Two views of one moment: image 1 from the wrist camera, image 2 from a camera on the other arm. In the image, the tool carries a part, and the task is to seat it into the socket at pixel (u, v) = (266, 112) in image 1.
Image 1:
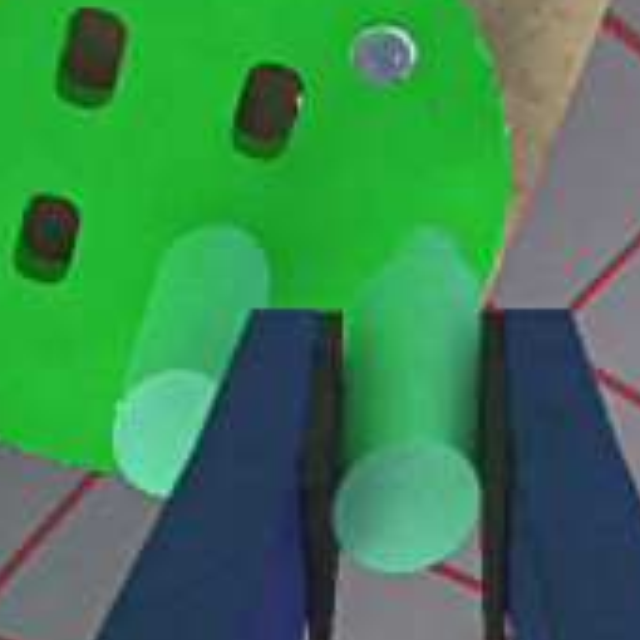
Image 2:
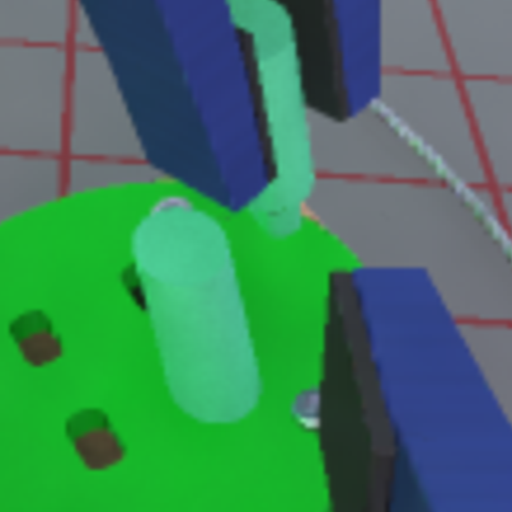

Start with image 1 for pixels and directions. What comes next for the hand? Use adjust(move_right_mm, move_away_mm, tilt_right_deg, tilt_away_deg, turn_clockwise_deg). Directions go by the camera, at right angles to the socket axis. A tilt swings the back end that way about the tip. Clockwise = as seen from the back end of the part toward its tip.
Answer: adjust(-15.1, -9.0, 0, -3, -1)

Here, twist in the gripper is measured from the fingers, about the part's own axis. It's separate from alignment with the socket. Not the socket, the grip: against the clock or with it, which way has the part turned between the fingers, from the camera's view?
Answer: with

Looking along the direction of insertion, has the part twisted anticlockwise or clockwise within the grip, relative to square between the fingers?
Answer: clockwise
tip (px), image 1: x=418, y=268
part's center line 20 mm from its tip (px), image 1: x=411, y=413
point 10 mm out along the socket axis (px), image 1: x=254, y=162
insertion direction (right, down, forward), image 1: [0.00, -0.49, 0.87]
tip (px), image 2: x=272, y=212
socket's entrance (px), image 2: x=147, y=285
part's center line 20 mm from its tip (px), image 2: x=254, y=94
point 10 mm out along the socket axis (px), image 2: x=133, y=230
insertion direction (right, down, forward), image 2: [0.21, 0.72, 0.66]
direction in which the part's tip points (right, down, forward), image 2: [0.18, 0.69, 0.70]
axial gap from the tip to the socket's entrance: 8.7 mm
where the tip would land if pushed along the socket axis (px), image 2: x=282, y=260
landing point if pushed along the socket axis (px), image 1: x=420, y=220

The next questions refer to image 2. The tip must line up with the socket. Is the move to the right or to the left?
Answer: left
